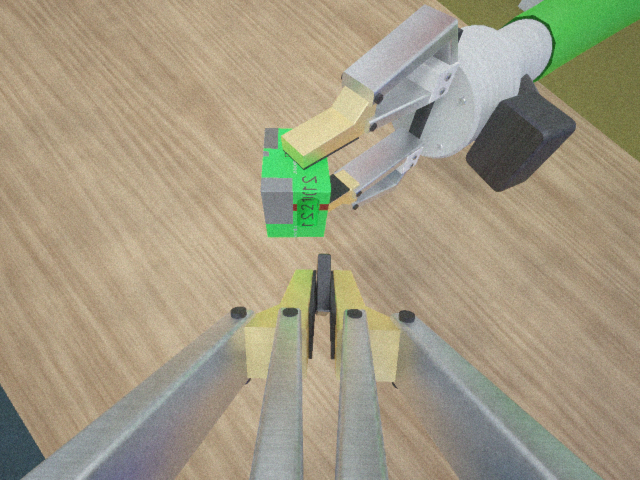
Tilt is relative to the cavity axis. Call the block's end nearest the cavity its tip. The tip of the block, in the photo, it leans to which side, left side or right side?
right
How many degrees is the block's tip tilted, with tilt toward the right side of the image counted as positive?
5°
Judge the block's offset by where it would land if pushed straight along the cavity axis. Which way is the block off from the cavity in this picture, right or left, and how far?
Right, 5.9 mm
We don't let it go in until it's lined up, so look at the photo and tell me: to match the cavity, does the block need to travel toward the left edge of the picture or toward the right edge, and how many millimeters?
Toward the left edge, 5.9 mm
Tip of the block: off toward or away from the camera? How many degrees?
Toward, 12°
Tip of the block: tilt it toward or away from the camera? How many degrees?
Away, 12°
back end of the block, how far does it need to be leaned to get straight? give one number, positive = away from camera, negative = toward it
-12°
